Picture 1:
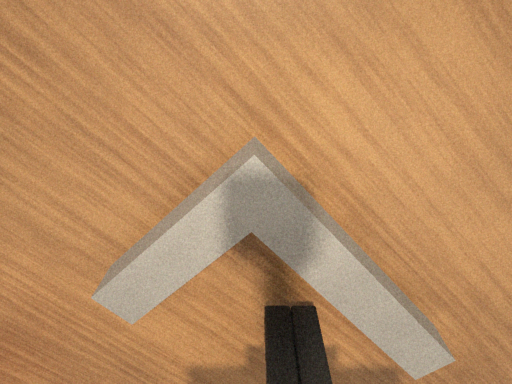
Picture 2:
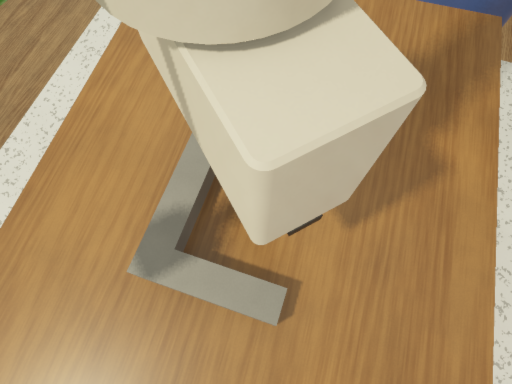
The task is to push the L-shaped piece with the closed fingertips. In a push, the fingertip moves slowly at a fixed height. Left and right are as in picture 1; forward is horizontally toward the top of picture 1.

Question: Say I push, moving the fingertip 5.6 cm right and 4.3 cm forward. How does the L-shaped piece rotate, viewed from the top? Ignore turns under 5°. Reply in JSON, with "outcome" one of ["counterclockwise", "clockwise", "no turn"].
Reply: {"outcome": "counterclockwise"}

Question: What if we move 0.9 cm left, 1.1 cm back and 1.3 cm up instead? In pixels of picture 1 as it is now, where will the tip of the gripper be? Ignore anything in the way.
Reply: (270, 355)

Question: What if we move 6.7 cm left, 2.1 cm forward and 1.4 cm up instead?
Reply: (119, 301)
